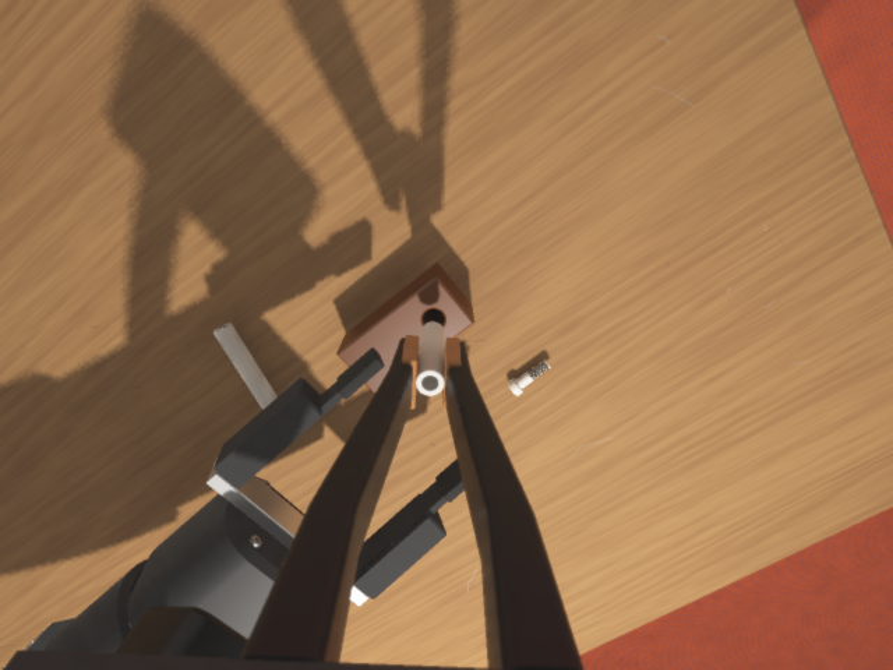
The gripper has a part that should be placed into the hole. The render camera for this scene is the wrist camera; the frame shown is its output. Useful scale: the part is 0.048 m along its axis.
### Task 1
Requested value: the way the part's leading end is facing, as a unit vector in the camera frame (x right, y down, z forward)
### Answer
[-0.01, -0.37, 0.93]
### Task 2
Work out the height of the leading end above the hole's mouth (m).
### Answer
0.016
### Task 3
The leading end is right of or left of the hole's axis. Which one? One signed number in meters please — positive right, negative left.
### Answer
0.000
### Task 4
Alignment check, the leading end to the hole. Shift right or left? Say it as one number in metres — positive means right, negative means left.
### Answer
0.000
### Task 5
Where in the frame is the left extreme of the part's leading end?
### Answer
(421, 331)
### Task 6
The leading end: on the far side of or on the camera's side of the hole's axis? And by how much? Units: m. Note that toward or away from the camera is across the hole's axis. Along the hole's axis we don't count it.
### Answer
0.000 m
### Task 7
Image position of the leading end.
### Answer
(432, 332)
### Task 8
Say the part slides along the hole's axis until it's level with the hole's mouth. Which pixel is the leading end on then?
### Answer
(433, 319)
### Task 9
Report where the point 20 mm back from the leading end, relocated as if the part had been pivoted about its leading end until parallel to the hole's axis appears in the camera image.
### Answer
(431, 350)
